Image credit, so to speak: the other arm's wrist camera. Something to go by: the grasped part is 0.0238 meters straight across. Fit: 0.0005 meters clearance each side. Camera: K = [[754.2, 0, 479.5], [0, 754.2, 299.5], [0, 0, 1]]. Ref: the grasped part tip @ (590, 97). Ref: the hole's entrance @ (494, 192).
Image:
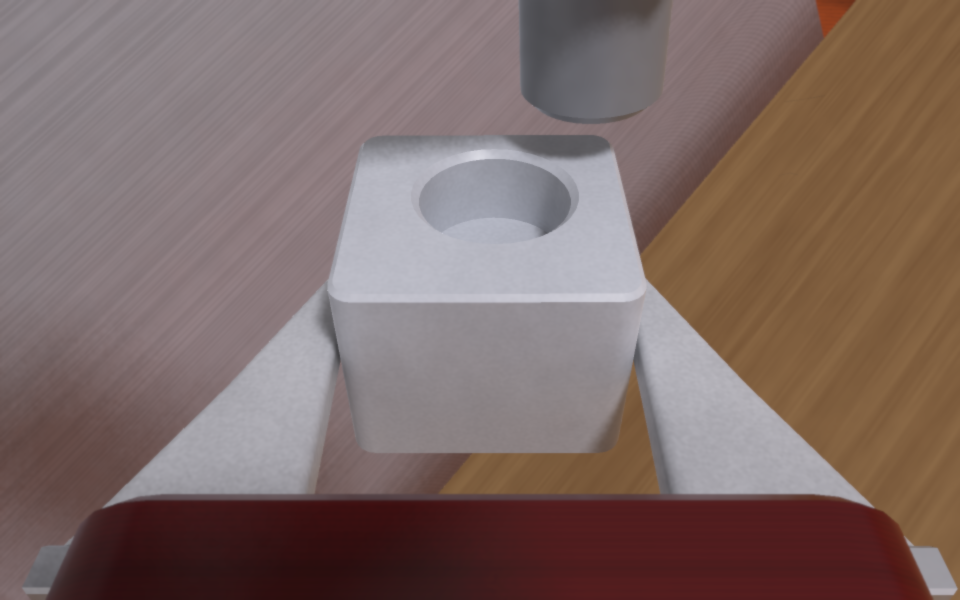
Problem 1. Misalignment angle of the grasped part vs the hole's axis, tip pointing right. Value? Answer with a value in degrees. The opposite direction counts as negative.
3
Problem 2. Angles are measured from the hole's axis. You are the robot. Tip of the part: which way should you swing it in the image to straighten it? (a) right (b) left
b
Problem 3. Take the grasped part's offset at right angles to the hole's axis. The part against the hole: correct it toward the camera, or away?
toward the camera
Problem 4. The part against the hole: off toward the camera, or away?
away
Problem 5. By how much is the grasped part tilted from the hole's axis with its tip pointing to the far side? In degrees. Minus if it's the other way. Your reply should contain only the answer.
-2
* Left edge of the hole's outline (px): (419, 189)
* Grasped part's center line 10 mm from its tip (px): (593, 38)
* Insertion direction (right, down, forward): [0.01, 0.74, 0.67]
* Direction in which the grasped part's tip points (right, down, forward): [0.05, 0.77, 0.64]
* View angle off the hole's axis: 56 degrees
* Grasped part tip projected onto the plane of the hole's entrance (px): (586, 140)
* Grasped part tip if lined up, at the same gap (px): (495, 146)
